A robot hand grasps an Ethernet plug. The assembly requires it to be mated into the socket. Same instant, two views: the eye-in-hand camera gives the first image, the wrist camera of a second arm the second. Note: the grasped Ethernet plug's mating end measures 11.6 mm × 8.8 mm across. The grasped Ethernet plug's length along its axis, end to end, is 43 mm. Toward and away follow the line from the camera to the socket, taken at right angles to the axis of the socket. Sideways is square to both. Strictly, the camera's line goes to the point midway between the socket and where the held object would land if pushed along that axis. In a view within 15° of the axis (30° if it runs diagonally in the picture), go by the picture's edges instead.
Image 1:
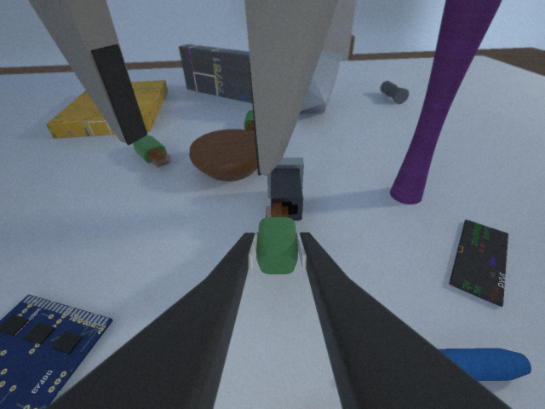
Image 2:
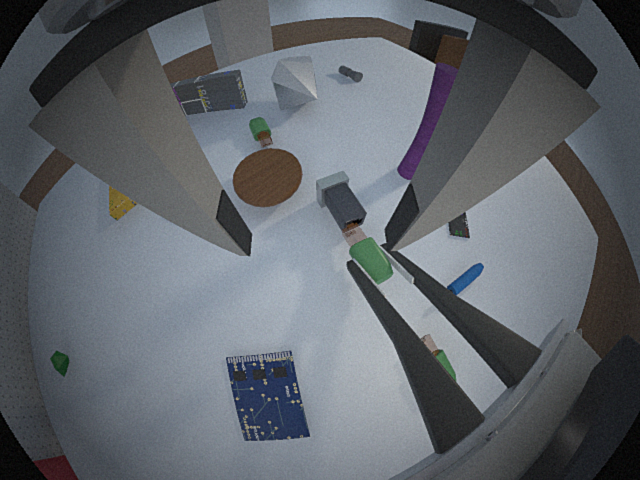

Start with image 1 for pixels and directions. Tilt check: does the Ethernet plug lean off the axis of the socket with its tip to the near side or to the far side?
far side

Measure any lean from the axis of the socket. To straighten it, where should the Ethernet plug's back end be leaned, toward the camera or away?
It should be leaned away from the camera.

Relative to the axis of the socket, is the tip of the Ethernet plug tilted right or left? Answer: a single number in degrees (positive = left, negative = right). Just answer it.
0

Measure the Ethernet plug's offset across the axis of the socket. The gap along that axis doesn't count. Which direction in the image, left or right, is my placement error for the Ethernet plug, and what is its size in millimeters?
Left, 5.4 mm

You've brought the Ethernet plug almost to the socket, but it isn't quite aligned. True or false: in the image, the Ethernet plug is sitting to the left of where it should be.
True

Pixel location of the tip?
(277, 211)

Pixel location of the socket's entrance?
(286, 209)

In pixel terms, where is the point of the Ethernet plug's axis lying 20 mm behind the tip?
(277, 233)

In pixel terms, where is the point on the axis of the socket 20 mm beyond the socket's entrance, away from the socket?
(288, 235)

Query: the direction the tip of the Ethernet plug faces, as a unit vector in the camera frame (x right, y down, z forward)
[0.01, -0.51, 0.86]

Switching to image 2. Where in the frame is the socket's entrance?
(354, 223)

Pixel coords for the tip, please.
(349, 228)

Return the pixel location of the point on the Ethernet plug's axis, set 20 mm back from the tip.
(364, 251)

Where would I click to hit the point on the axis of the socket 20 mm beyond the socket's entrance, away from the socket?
(369, 247)

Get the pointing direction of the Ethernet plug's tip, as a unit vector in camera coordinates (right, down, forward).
[-0.44, -0.75, 0.49]

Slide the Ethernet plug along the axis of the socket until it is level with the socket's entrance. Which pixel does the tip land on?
(348, 226)

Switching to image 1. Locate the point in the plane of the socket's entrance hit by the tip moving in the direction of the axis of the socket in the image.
(277, 209)
